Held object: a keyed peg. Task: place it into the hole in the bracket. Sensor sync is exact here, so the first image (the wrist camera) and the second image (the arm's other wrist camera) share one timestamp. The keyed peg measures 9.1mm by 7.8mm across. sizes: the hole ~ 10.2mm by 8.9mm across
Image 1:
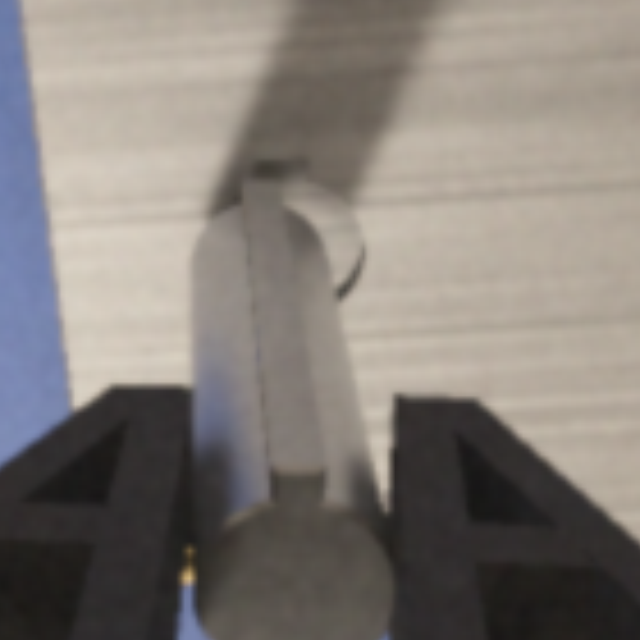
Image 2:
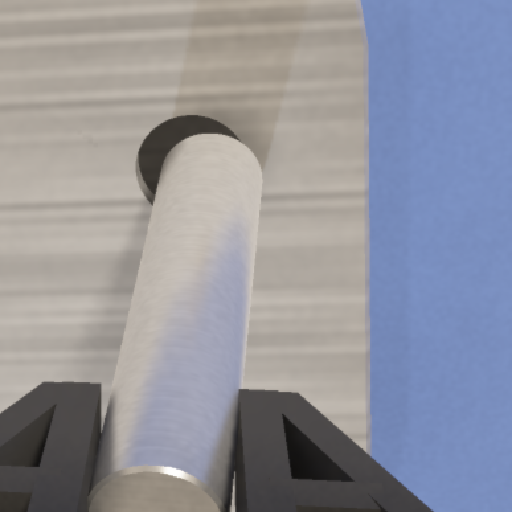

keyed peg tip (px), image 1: [259, 267]
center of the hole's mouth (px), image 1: [287, 251]
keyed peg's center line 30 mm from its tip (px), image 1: [284, 491]
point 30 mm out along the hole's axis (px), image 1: [302, 548]
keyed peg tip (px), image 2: [211, 177]
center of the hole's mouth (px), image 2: [192, 169]
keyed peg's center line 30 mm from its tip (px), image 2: [172, 419]
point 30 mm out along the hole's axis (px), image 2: [160, 348]
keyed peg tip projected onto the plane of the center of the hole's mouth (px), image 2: [212, 168]
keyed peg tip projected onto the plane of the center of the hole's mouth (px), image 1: [258, 253]
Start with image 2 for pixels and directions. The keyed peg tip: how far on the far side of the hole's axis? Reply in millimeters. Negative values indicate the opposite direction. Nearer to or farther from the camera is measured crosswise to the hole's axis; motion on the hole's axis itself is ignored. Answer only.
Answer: 0
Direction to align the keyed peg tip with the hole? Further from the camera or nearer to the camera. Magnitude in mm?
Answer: 0 mm
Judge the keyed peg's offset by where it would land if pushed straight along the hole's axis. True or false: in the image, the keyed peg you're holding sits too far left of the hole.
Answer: False
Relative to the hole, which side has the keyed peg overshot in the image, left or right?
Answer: Right
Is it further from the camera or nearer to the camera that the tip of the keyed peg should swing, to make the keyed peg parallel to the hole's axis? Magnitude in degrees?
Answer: further, 8°
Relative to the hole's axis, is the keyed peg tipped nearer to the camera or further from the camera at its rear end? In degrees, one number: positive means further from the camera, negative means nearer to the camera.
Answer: +8
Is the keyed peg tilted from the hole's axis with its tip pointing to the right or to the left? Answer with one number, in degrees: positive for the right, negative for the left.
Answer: +1
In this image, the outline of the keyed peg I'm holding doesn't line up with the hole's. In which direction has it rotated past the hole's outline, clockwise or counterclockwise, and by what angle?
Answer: Clockwise, 5°.
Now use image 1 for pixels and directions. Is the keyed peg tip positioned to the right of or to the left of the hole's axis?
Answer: left
